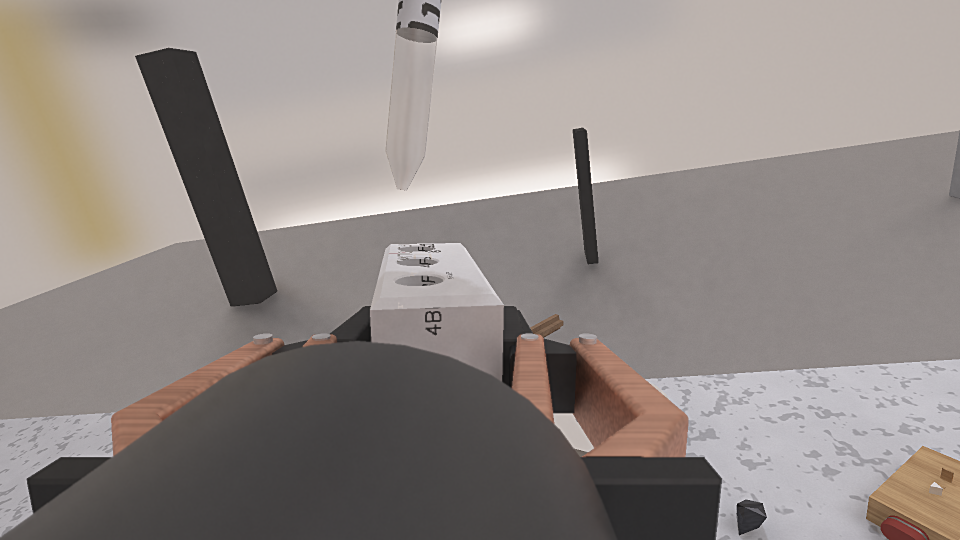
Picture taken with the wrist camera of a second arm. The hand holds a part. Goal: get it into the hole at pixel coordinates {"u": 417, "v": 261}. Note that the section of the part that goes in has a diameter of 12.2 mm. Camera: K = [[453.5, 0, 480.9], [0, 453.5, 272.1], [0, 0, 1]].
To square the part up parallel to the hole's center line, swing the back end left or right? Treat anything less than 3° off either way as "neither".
Left
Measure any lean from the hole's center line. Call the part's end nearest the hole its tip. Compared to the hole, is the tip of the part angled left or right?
Left.
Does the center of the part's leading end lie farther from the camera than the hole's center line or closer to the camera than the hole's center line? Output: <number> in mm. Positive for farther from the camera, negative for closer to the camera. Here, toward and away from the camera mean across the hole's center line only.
-7.7
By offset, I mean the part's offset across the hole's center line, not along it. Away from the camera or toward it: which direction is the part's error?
Toward the camera.
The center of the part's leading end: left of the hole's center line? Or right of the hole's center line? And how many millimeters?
Left, 4.4 mm
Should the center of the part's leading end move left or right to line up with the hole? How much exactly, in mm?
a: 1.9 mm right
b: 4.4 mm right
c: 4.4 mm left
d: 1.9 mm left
b
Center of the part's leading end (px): (401, 189)
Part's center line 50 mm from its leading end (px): (418, 18)
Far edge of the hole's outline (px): (417, 257)
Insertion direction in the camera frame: [-0.01, 0.97, 0.23]
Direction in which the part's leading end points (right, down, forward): [-0.13, 0.98, 0.17]
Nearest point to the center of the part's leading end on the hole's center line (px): (415, 188)
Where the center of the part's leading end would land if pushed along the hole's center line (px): (404, 266)
